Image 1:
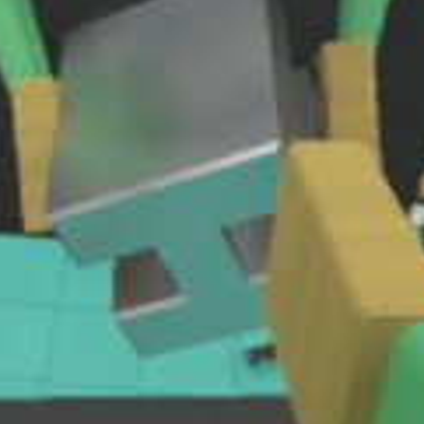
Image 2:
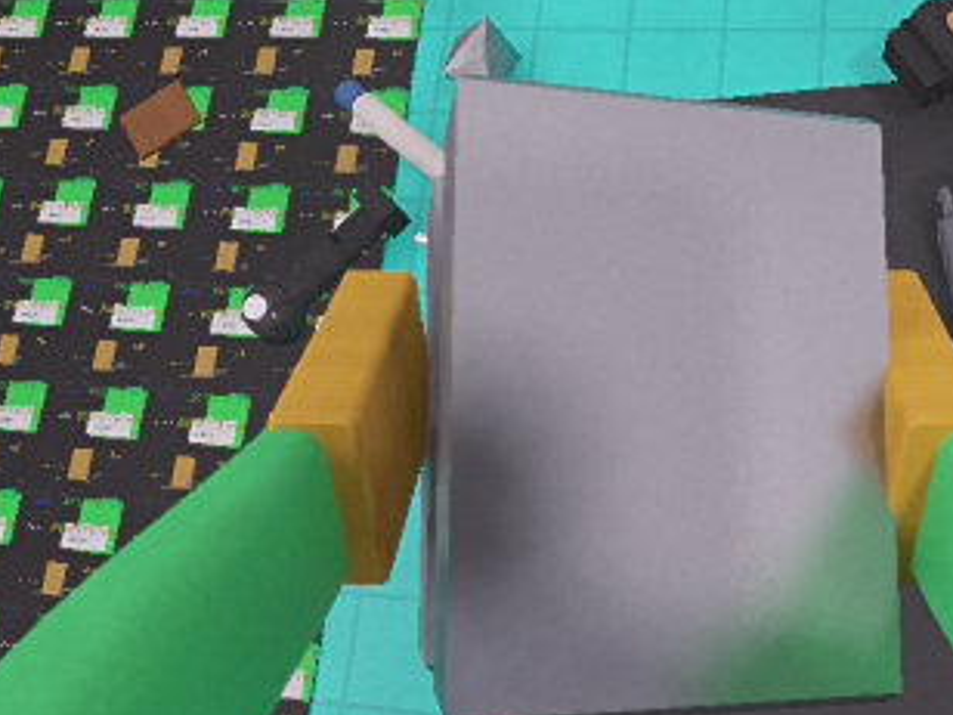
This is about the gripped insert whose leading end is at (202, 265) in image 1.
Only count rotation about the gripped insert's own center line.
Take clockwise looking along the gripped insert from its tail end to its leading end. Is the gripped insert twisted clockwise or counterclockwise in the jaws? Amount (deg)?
16° clockwise

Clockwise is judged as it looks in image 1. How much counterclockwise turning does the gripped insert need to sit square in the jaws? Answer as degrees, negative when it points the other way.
-16

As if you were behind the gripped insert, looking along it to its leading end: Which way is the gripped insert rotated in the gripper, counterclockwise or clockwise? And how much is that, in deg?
16° clockwise

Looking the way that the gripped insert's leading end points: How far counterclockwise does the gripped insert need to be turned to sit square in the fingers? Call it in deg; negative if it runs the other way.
+16
